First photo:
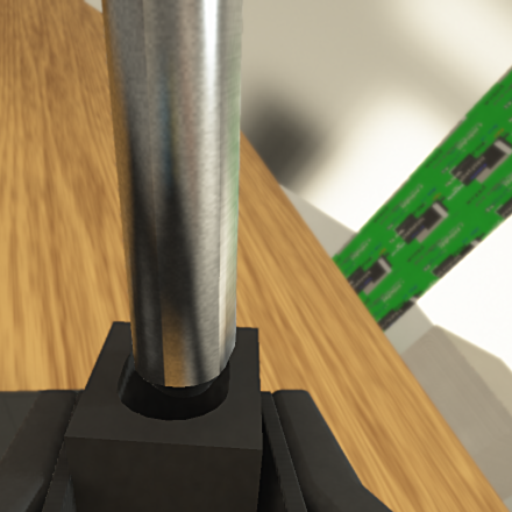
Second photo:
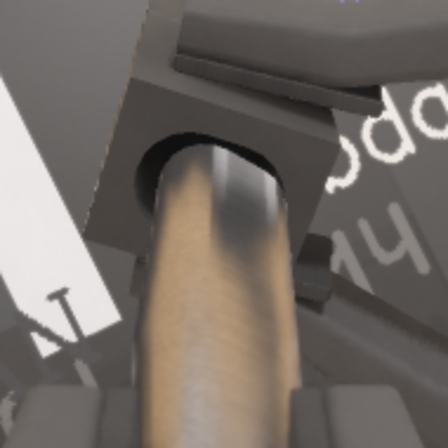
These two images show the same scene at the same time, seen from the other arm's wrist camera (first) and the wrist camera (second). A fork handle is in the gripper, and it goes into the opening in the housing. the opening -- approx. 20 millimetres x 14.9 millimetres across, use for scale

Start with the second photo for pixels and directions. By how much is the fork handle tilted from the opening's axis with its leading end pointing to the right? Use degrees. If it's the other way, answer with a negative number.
+1
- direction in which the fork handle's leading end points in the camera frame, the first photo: [0.04, 0.85, 0.52]
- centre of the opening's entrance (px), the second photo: [209, 192]
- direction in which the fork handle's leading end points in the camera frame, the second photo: [0.00, -0.48, 0.88]
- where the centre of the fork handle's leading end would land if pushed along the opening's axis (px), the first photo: [187, 380]
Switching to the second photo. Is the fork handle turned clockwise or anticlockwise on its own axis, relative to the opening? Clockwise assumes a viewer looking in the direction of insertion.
clockwise
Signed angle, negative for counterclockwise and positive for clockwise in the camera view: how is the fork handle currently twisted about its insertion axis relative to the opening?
12°
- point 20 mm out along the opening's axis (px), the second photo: [207, 256]
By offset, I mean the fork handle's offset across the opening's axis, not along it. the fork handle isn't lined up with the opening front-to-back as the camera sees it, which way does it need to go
back, away from the camera
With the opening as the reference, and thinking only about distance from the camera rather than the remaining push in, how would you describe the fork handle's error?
Closer to the camera than the target
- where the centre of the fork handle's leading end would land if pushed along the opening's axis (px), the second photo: [222, 183]
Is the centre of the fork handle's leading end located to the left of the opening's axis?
no
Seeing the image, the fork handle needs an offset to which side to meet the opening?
The left
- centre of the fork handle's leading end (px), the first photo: [187, 375]
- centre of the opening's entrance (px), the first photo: [175, 374]
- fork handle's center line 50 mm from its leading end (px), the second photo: [216, 398]
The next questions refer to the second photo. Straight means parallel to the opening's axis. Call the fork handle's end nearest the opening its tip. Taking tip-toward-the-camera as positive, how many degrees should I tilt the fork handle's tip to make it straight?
-2 degrees
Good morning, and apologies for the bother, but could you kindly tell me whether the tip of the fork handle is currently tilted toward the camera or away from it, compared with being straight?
Toward
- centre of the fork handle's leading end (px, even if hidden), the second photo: [222, 185]
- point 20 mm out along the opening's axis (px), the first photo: [173, 234]
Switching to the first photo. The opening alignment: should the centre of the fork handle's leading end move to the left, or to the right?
left
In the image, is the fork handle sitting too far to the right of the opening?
Yes
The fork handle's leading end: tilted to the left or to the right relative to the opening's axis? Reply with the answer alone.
right
